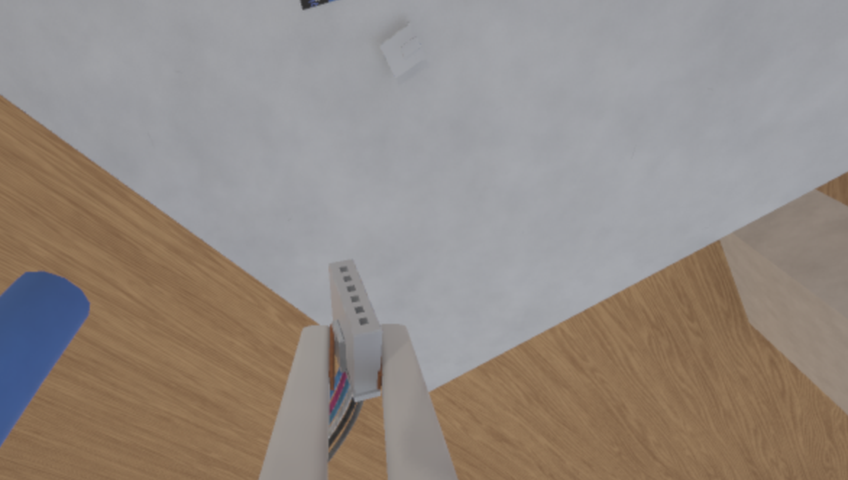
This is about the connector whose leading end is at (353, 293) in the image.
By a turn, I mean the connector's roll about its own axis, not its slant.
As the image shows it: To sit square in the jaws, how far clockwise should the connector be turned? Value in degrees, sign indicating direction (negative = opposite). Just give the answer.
14
